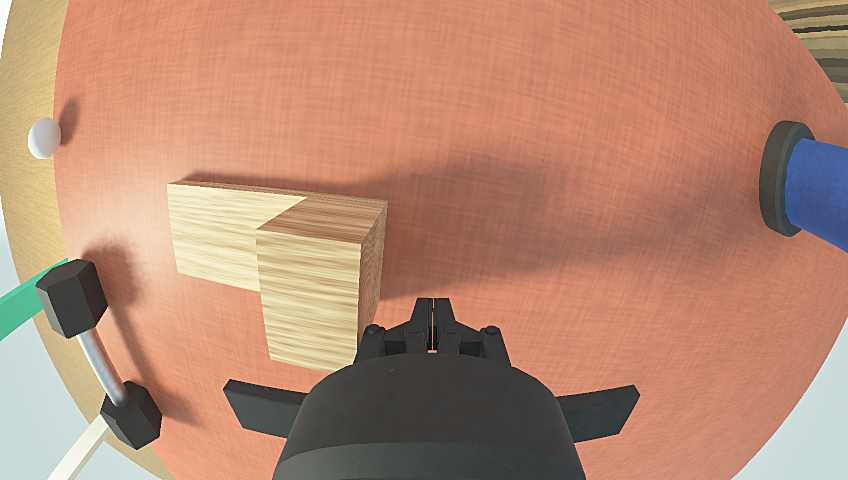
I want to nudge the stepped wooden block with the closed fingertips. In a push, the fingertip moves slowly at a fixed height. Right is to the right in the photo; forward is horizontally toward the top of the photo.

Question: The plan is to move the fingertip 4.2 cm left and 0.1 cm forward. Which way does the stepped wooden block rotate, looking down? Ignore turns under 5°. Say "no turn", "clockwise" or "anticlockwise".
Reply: clockwise

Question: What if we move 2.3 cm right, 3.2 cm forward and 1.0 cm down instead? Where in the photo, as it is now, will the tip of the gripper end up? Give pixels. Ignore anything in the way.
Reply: [485, 236]

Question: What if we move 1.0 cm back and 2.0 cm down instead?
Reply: [433, 305]

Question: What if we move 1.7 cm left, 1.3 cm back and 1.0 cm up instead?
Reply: [394, 344]

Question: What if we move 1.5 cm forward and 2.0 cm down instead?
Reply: [433, 262]

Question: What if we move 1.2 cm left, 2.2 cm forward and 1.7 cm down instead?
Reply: [409, 250]

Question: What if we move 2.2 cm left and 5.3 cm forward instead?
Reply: [379, 194]

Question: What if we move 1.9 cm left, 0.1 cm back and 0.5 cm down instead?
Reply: [391, 304]
